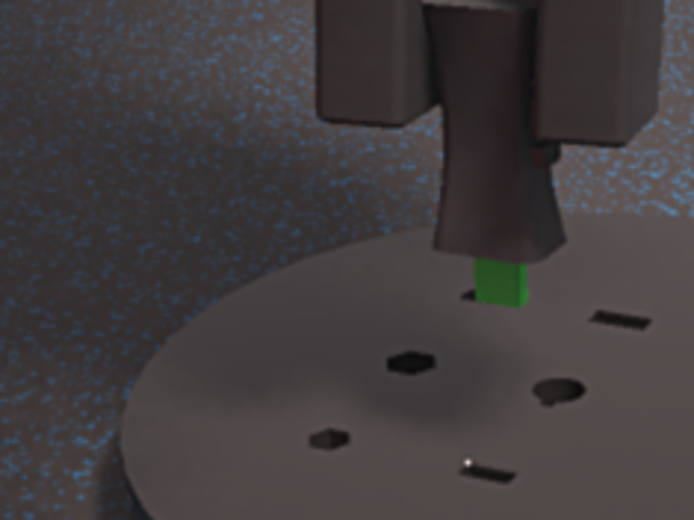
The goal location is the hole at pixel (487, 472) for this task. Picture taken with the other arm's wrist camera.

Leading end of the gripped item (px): [501, 301]
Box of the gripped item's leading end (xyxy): [474, 294, 528, 309]
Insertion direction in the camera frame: [0.02, 0.88, 0.48]
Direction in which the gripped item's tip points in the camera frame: [0.03, 0.89, 0.44]
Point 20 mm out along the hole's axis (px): [479, 275]
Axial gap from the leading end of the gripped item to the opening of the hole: 0.0148 m
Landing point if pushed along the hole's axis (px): [506, 441]
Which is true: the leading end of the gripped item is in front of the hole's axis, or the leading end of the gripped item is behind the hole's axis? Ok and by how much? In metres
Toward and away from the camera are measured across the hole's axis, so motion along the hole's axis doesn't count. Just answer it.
Behind, 0.0056 m
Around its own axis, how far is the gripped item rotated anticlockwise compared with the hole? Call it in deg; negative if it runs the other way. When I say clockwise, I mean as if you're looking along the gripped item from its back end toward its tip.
-3
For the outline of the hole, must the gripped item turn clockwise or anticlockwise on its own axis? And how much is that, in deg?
Anticlockwise, 3°
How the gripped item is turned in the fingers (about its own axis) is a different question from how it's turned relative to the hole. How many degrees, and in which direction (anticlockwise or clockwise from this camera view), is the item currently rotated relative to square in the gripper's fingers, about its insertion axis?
12°, clockwise
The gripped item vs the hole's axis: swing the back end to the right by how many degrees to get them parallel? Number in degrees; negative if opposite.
1
